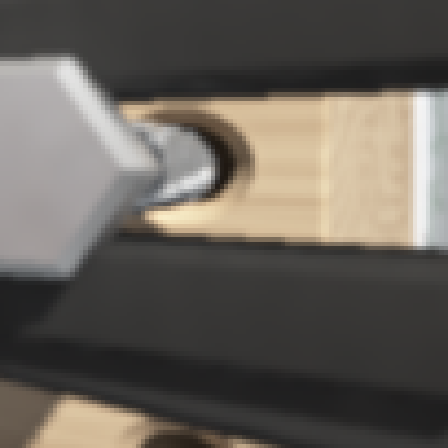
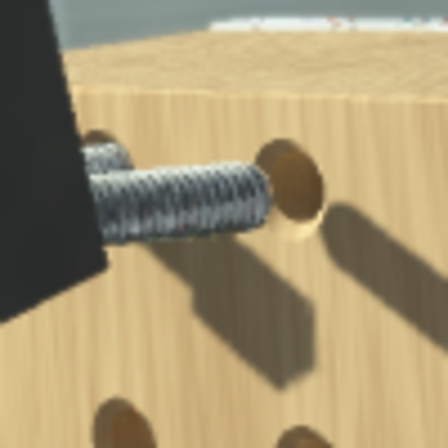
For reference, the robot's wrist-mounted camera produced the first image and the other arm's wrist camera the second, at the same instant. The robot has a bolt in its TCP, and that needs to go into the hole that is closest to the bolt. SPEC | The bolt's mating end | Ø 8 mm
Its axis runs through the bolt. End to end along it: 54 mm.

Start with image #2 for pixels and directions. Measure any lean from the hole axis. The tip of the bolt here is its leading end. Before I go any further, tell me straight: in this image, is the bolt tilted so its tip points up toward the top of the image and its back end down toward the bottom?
No
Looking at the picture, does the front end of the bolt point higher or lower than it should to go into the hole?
lower
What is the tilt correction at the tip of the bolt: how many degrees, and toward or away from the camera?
2° away from the camera
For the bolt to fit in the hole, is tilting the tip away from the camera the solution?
Yes
